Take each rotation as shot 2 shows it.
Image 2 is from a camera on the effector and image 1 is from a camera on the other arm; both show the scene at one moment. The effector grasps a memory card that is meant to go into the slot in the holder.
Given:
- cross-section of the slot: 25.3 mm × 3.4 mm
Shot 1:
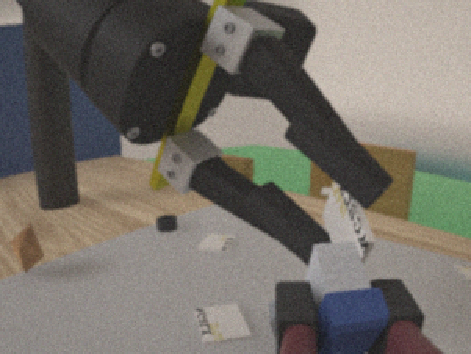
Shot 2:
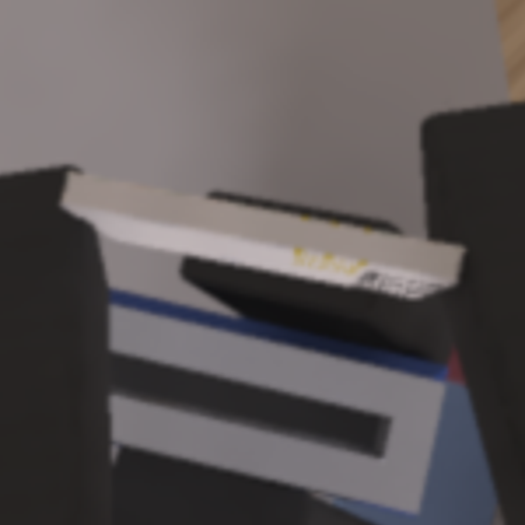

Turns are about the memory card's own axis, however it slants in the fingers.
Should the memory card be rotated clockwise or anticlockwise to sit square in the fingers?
Anticlockwise
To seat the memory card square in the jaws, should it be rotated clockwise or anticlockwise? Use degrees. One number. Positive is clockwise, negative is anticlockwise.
-19
